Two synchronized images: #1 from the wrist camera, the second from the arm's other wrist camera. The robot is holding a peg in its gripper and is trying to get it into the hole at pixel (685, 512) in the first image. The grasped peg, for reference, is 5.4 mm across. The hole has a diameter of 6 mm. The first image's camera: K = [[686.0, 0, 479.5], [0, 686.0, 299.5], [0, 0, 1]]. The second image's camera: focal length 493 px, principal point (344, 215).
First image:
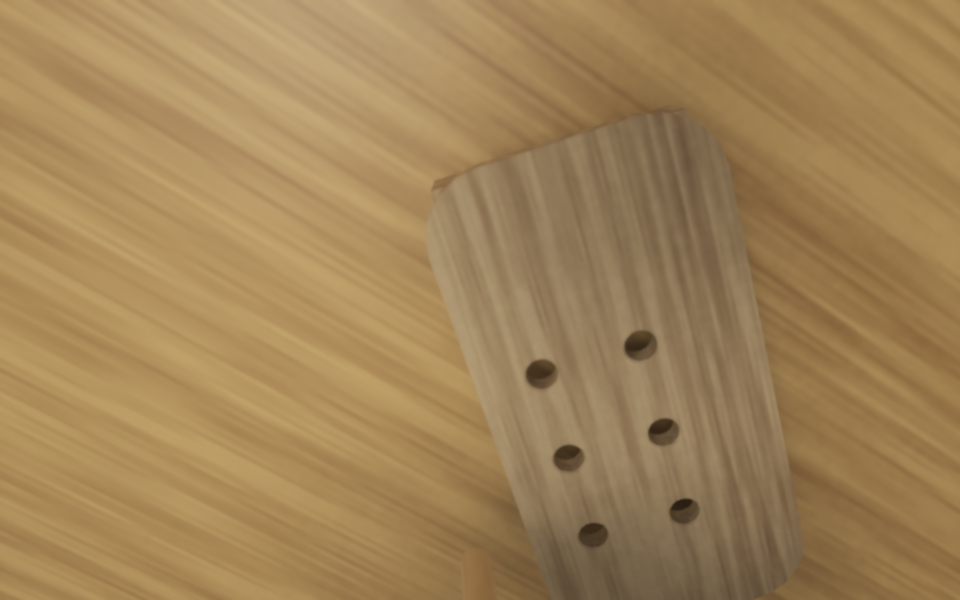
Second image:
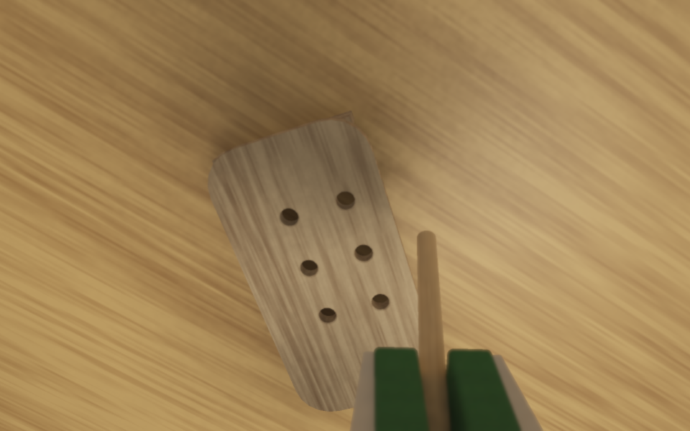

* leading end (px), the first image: (475, 562)
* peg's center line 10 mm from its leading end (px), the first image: (479, 592)
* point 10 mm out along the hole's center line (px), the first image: (700, 546)
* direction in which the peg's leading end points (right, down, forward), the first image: [-0.06, -0.11, 0.99]
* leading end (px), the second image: (426, 238)
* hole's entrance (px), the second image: (288, 217)
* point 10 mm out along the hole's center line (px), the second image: (283, 229)
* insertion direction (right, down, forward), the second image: [0.05, -0.36, 0.93]
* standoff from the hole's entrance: 14 mm
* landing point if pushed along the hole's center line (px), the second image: (421, 219)
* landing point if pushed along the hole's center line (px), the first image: (476, 511)
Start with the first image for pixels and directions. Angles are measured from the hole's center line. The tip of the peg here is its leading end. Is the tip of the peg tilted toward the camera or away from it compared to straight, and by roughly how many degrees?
Away from the camera, 12°
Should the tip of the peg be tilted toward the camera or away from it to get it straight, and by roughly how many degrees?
Toward the camera, 12°
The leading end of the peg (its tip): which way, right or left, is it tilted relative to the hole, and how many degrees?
Left, 6°
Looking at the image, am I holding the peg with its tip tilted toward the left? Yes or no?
Yes
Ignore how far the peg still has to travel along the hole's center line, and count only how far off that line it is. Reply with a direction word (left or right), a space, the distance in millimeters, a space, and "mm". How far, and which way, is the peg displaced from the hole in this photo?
left 40 mm
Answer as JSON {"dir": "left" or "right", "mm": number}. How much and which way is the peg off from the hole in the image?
{"dir": "left", "mm": 40}
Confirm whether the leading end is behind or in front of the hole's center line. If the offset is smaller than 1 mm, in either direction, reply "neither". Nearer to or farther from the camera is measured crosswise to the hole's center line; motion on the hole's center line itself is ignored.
in front
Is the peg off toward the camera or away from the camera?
toward the camera
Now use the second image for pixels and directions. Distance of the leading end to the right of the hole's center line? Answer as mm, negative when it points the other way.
41
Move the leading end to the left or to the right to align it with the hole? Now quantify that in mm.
left, 41 mm
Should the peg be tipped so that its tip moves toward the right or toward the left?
Its tip should move toward the left.
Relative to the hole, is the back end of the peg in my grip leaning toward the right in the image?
No
